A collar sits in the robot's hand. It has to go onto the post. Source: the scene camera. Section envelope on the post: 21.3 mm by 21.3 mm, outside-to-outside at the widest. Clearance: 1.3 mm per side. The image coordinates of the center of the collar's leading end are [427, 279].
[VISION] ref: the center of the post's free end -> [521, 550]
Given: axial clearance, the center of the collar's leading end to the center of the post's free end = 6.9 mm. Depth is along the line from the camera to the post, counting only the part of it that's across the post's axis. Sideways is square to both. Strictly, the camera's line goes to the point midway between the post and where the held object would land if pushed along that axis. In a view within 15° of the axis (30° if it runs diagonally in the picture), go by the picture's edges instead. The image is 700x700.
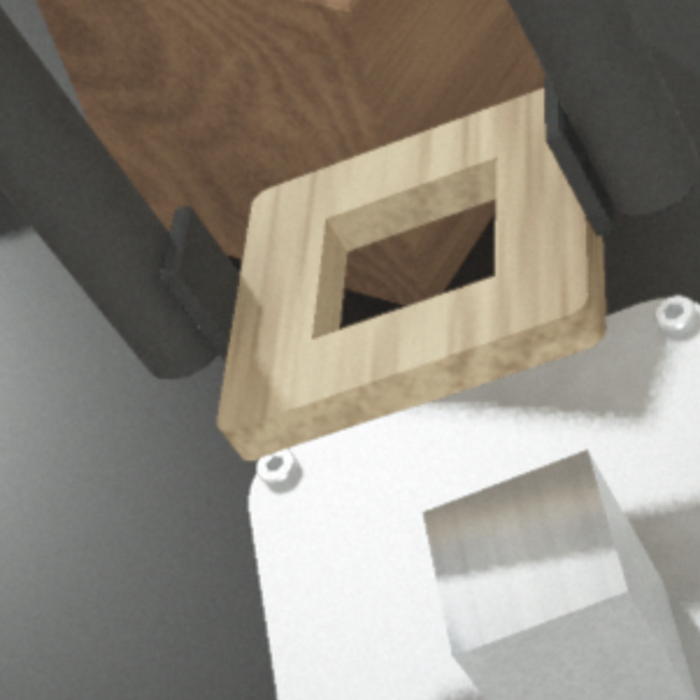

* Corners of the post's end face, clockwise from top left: [421, 511], [587, 448], [627, 590], [452, 656]
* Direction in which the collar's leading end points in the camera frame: [0.33, 0.61, 0.72]

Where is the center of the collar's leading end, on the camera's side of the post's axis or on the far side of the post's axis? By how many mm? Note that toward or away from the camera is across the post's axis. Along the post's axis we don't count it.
38.5 mm to the far side

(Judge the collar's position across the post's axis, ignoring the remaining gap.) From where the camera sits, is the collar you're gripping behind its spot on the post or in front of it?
Behind

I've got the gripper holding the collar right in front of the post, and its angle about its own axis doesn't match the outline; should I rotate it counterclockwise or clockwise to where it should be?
Rotate it 8° counterclockwise.

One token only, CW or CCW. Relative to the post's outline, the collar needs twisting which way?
CCW

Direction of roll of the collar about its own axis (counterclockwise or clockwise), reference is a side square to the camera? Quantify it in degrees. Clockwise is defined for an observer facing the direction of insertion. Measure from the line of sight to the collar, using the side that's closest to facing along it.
21 degrees clockwise

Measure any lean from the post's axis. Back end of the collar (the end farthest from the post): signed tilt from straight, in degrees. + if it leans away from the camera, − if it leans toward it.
11°
